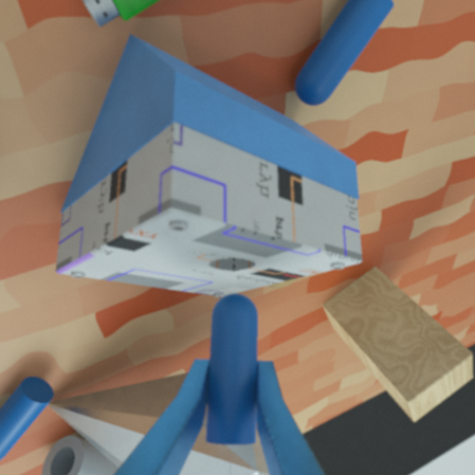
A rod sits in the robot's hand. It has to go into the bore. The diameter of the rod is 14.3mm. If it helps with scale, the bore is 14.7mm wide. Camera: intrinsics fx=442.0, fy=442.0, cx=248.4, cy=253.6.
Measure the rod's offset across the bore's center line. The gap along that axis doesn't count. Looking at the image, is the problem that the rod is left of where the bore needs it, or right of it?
It's right of it.

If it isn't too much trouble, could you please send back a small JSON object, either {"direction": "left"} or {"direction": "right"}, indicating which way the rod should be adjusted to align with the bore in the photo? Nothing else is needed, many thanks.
{"direction": "left"}

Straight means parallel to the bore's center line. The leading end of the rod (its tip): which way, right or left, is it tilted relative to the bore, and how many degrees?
Right, 2°
